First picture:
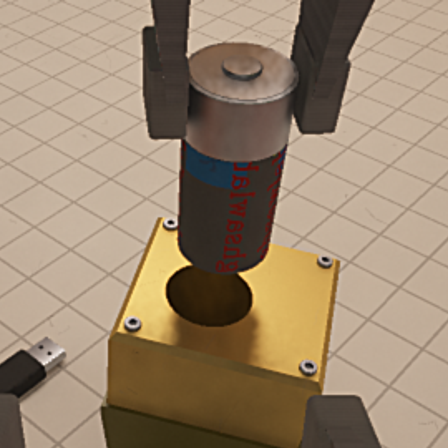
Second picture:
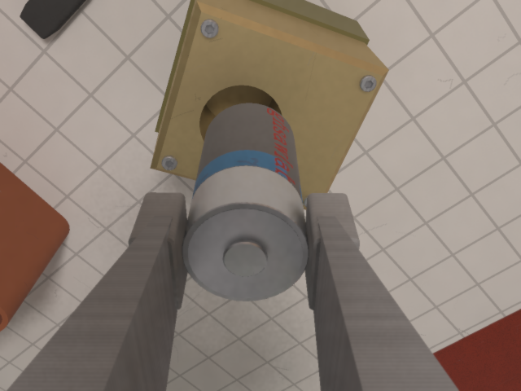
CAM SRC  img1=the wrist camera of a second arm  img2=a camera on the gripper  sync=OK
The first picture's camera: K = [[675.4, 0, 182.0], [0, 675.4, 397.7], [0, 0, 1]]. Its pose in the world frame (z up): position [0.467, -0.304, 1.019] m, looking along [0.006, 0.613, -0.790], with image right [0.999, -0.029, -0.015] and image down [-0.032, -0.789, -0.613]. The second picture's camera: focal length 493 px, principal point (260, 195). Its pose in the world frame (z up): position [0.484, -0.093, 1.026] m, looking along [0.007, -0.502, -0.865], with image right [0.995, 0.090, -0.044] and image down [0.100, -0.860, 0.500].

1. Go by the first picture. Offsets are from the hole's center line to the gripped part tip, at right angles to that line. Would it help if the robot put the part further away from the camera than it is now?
No

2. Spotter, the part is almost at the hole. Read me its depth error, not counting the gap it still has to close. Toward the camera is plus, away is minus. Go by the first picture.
-2.4 mm

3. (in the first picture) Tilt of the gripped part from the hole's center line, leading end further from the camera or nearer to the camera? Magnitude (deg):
1° further

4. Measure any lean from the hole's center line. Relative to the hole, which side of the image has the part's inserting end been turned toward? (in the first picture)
Right

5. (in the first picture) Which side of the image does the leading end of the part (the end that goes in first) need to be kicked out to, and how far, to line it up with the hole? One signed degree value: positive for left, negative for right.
4°
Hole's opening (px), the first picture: (209, 293)
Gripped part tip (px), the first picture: (222, 242)
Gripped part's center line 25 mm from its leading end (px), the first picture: (231, 166)
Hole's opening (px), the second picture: (241, 125)
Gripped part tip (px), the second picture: (249, 144)
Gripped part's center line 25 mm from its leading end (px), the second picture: (247, 190)
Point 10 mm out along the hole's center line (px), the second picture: (242, 139)
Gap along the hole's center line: 18.2 mm
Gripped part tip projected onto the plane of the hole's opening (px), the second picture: (246, 119)
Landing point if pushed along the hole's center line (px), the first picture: (213, 289)

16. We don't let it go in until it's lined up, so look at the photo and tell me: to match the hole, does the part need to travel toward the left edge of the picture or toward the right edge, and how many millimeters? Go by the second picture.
Toward the left edge, 1.8 mm
